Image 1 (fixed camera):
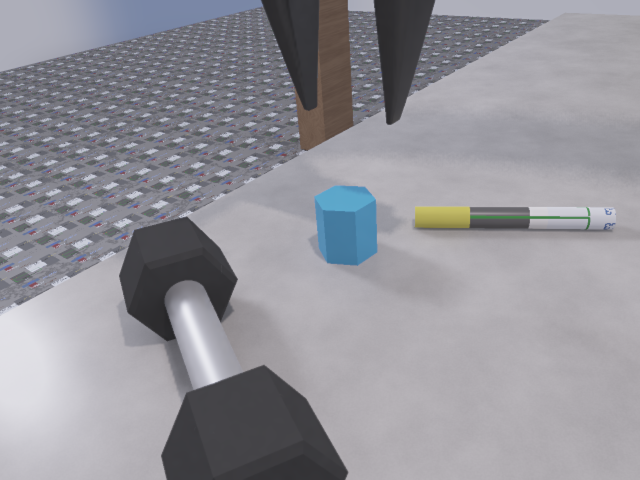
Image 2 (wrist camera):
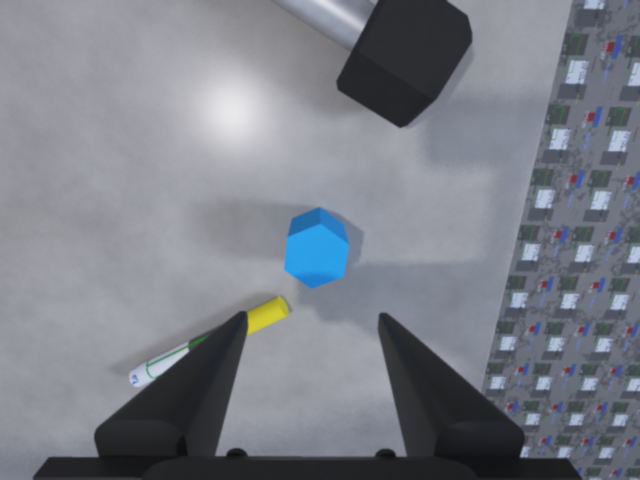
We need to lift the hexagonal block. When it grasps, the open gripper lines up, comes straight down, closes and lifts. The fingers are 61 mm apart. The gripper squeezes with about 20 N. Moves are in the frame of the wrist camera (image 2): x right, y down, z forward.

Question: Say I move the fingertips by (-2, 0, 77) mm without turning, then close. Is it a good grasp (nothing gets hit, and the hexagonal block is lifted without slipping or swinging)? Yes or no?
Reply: No

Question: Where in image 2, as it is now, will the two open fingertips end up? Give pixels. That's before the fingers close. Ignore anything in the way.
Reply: (268, 293) and (355, 294)

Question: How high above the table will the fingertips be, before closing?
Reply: 26 mm

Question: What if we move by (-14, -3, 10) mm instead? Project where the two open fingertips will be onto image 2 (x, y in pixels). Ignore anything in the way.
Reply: (223, 309) and (346, 310)

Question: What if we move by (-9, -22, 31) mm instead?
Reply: (242, 267) and (351, 268)
